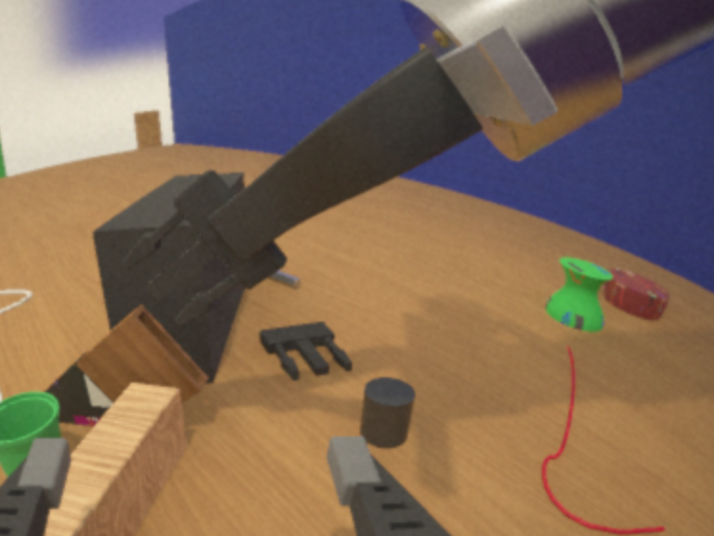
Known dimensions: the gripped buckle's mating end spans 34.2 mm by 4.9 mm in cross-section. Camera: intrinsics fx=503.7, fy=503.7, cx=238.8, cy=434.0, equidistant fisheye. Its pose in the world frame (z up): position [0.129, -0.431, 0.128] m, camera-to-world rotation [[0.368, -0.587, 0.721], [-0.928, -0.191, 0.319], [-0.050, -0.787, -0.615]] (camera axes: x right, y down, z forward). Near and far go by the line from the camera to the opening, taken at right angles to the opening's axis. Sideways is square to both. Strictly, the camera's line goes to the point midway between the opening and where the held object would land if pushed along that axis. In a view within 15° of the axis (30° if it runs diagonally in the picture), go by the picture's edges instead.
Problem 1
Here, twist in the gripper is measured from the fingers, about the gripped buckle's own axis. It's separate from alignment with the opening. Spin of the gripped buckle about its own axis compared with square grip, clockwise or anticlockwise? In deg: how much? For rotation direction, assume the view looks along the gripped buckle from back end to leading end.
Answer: 0°
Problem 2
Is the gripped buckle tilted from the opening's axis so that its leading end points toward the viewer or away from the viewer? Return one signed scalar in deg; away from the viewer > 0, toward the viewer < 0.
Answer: 4
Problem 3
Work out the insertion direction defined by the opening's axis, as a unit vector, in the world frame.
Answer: [-0.12, 0.78, -0.61]
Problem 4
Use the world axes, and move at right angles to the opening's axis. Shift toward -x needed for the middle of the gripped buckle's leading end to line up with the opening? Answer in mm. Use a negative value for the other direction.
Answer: -7.1
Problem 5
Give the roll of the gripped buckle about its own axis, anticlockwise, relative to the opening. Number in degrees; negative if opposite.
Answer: 0
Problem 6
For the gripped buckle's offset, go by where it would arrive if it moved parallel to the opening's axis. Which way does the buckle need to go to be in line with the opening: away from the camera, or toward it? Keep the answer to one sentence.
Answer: It needs to go away from the camera.
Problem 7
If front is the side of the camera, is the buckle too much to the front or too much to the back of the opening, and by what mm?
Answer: Too much to the front, 7.7 mm.
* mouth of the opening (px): (171,347)
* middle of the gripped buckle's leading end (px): (153,291)
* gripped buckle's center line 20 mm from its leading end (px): (192,260)
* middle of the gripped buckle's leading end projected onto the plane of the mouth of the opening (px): (128,313)
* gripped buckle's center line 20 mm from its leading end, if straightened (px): (193,259)
